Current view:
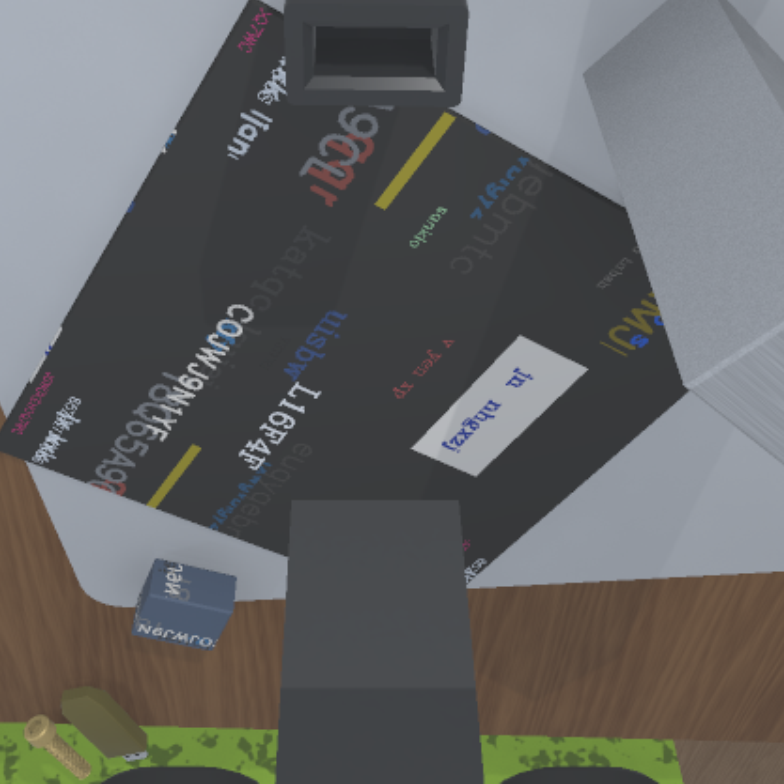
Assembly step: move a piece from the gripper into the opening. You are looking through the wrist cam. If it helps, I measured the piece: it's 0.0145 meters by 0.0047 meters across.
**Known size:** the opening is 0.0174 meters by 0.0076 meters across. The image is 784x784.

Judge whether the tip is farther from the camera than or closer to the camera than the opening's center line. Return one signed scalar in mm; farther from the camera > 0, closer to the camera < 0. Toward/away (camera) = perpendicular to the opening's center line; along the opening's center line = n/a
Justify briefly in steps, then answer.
Tip at [374, 515], opening at [375, 57]
Gap along the axis ≈ 78.2 mm
Pushed straight in, it lands at [368, 83]
Its miss has a component of 26.2 px farther from the camera
Scale that way ≈ 6.43 px/mm
Offset = 26.2 / 6.43 = 4.1 mm
Answer: 4.1
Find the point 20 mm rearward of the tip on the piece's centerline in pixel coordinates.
[378, 726]
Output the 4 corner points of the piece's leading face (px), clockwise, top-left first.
[291, 498], [458, 498], [455, 531], [293, 531]
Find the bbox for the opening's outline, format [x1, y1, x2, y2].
[312, 30, 438, 82]
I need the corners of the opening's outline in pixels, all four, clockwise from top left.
[312, 30], [438, 32], [435, 82], [313, 80]
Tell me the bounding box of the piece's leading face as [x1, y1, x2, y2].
[291, 498, 458, 531]
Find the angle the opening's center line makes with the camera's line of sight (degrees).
27°
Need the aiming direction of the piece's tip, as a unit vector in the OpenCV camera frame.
[0.00, -0.66, 0.75]
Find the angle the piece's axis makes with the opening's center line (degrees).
0°
